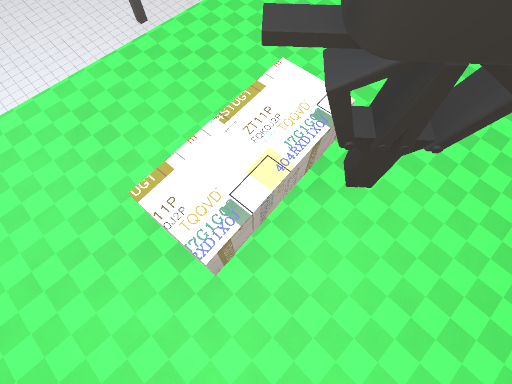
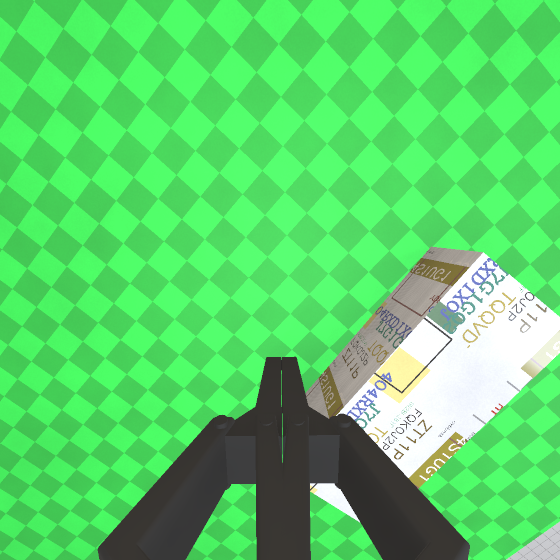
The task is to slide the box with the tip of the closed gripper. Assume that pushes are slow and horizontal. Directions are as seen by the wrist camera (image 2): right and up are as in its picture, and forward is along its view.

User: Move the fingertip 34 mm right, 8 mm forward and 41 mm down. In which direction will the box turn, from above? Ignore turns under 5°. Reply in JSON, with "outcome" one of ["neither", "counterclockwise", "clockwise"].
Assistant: {"outcome": "counterclockwise"}
